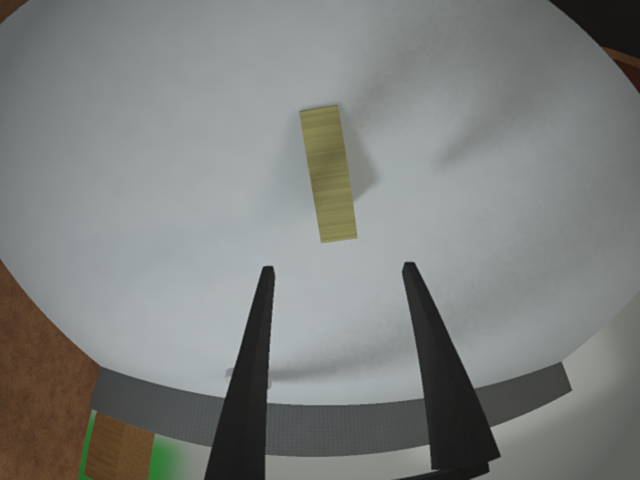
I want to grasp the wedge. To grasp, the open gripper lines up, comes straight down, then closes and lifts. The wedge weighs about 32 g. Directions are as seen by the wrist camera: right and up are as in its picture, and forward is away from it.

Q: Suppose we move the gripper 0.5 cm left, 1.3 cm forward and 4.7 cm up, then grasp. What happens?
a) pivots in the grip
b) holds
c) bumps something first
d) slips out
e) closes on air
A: b
